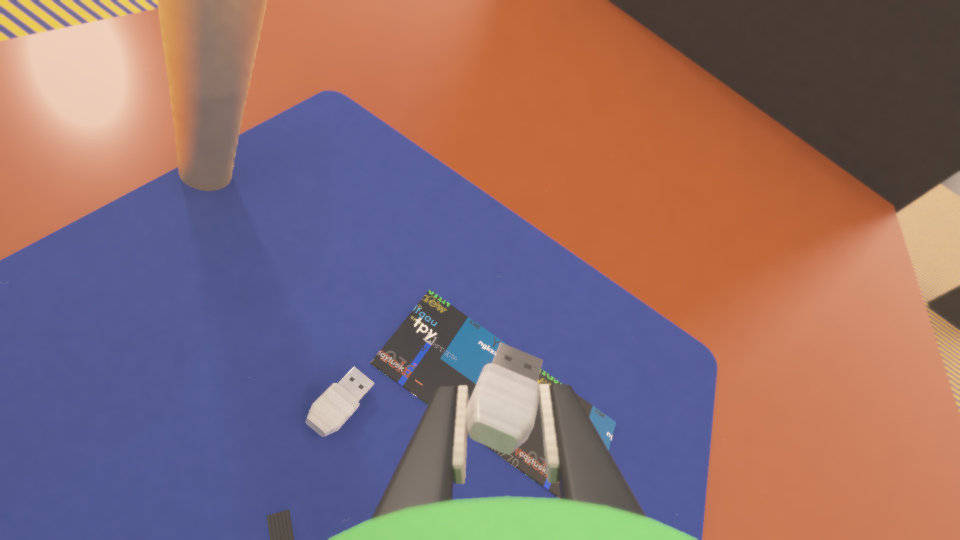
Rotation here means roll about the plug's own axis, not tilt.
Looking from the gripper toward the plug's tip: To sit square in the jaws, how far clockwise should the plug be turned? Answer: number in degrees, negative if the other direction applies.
-20
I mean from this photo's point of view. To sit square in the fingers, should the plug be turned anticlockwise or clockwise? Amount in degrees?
20 deg anticlockwise
